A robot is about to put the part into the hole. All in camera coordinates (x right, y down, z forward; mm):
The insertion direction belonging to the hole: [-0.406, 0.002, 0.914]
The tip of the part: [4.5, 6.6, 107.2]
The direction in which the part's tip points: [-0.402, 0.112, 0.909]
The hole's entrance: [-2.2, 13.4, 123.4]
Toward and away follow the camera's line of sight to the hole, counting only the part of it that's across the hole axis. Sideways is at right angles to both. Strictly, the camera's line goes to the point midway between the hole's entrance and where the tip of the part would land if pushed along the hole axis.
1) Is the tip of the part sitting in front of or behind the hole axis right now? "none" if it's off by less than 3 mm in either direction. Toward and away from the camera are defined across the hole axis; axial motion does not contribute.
none
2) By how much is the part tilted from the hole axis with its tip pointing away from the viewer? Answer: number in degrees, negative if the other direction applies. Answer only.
1
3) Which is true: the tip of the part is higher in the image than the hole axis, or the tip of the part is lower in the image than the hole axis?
Higher
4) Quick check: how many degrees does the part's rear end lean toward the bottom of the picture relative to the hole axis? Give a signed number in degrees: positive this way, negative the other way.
-6
